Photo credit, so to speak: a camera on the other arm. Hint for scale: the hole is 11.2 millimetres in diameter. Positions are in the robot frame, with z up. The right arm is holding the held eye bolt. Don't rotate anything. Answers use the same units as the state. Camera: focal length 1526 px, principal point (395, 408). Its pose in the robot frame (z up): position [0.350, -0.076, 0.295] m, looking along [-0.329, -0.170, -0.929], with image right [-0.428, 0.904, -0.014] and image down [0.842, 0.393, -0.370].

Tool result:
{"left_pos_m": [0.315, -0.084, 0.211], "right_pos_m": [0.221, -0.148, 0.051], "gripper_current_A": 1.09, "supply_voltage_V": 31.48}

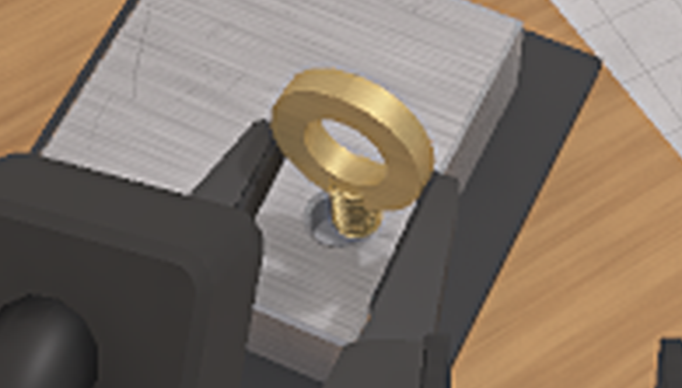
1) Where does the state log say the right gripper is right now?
[0.221, -0.148, 0.051]
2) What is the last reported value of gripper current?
1.09 A
